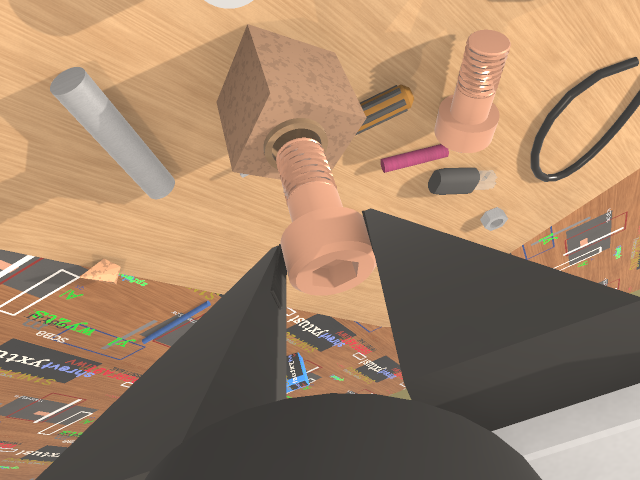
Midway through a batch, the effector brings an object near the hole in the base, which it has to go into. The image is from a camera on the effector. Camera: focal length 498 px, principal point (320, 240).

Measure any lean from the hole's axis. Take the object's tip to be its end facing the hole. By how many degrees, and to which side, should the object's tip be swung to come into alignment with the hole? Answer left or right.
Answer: 2 degrees, left
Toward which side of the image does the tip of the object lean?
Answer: Right
